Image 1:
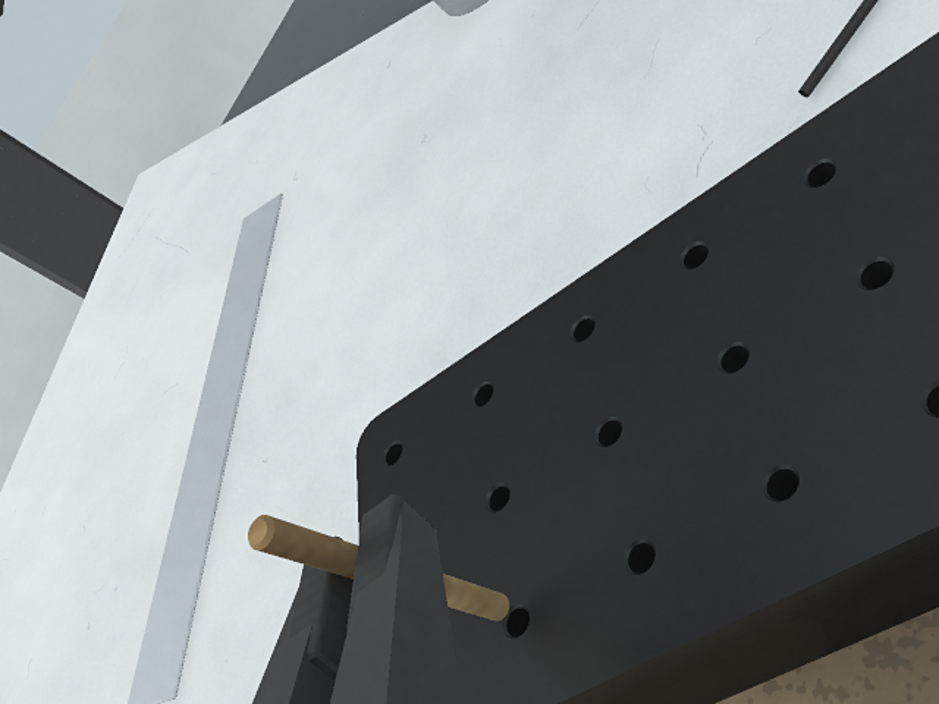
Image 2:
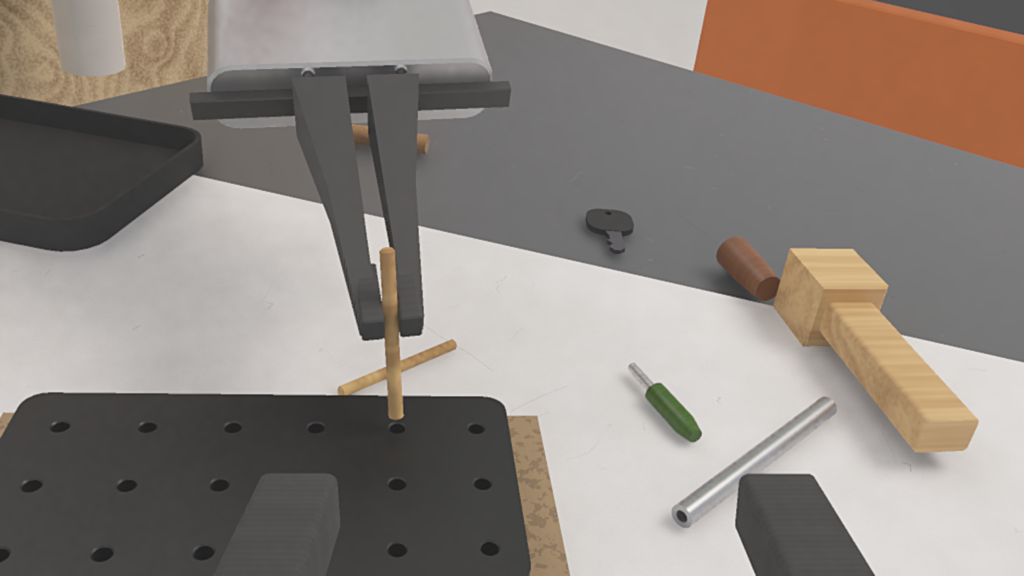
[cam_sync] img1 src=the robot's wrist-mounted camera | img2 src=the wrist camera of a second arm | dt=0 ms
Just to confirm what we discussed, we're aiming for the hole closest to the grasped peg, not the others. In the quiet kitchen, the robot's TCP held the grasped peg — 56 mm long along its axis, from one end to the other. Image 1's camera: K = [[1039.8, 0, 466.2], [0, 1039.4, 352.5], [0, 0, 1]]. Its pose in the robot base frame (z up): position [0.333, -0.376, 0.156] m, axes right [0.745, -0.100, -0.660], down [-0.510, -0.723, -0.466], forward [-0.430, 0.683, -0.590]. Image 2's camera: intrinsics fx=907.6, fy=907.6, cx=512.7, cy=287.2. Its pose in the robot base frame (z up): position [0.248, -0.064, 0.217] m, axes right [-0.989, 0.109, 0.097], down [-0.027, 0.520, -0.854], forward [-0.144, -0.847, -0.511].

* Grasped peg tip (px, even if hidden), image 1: (499, 607)
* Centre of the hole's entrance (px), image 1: (516, 621)
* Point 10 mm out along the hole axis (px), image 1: (477, 601)
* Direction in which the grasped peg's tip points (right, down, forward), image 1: [0.57, 0.35, 0.75]
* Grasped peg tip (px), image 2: (396, 417)
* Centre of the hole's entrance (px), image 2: (397, 427)
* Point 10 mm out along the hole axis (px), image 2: (398, 402)
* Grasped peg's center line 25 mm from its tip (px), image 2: (392, 345)
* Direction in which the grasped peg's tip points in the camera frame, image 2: [0.01, 0.94, 0.34]
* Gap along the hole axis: 4.6 mm
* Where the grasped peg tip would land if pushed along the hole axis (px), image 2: (395, 429)
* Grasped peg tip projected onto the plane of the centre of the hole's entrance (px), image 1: (517, 616)

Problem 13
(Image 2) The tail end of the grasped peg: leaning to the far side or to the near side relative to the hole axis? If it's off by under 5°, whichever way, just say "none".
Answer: Far side

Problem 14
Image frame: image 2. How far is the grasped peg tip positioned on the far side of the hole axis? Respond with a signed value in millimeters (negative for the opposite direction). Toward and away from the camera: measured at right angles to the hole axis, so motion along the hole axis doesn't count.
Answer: -0.7

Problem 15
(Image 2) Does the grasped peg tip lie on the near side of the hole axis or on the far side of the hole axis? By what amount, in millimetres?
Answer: 0.7 mm to the near side
